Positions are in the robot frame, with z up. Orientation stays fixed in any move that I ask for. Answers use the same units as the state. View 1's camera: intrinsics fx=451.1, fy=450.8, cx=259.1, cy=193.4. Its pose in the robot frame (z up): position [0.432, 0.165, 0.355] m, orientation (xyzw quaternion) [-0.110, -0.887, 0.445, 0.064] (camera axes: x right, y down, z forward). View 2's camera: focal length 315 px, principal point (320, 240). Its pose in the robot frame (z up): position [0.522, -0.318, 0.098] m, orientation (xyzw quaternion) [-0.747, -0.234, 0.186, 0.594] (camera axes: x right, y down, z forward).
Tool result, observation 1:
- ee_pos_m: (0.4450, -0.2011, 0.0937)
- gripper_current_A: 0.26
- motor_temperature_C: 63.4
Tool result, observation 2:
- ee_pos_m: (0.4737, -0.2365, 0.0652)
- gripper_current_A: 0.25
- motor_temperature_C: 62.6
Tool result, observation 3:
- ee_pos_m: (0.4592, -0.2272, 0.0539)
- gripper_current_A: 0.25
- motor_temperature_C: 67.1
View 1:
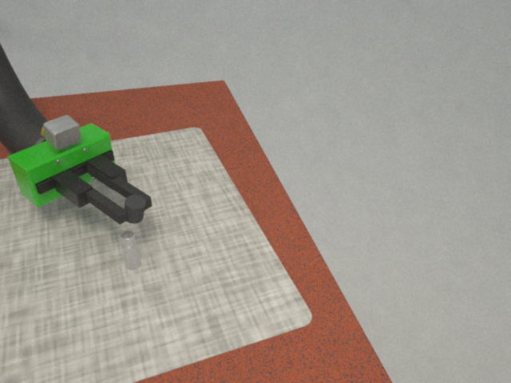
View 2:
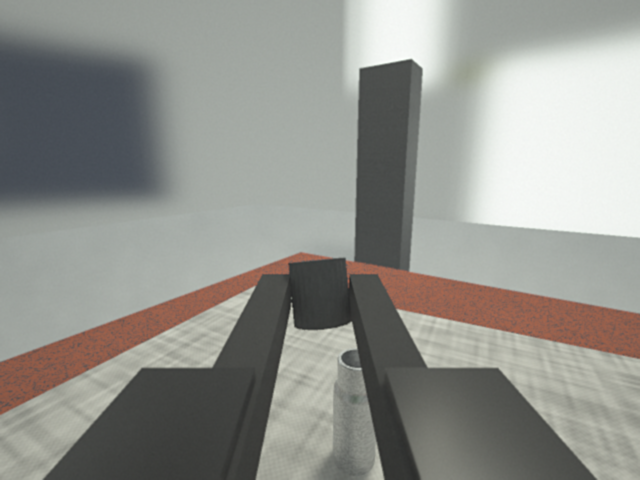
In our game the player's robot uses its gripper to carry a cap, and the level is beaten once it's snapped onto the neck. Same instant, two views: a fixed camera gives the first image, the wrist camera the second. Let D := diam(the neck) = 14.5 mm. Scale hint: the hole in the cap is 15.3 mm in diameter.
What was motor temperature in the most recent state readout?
67.1 C
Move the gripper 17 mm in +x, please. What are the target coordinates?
(0.4762, -0.2272, 0.0539)
